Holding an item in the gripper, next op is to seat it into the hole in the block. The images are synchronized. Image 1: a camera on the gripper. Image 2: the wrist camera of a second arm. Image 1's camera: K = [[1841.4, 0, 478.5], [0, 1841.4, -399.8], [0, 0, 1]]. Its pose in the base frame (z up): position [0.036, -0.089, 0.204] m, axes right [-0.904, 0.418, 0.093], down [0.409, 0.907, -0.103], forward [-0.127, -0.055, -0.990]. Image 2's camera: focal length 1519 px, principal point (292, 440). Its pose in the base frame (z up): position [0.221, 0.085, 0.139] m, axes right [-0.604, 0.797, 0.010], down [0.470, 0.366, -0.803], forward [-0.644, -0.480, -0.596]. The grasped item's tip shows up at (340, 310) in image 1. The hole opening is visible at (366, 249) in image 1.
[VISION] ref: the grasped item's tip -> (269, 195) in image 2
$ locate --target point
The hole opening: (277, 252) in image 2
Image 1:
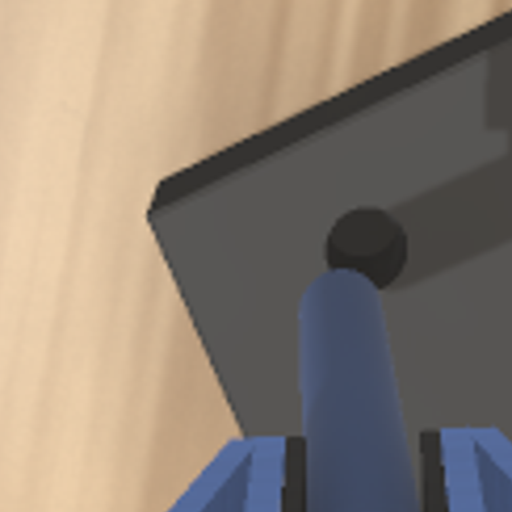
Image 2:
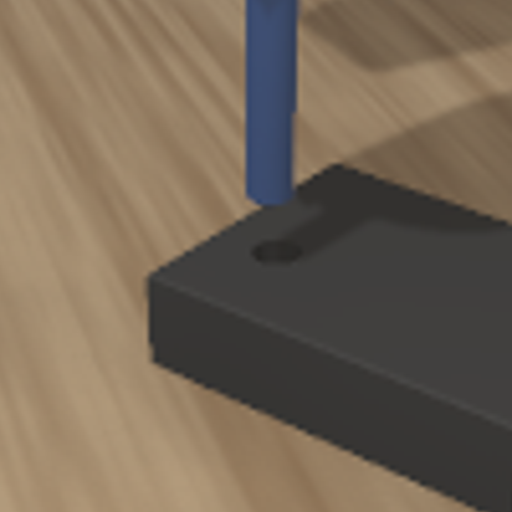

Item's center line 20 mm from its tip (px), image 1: (348, 381)
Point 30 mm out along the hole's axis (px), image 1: (378, 339)
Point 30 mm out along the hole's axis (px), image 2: (277, 77)
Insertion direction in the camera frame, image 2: [-0.01, 0.80, 0.60]
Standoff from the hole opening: 12 mm
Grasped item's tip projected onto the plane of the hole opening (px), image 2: (268, 263)
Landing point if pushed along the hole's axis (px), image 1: (338, 276)
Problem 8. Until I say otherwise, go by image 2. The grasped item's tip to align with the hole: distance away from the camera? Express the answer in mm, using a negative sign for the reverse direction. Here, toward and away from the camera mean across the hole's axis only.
+4
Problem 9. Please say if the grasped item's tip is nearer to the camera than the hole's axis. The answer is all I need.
Yes
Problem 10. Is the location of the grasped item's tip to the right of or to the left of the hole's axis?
Left
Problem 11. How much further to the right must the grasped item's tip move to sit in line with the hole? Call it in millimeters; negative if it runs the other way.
+1
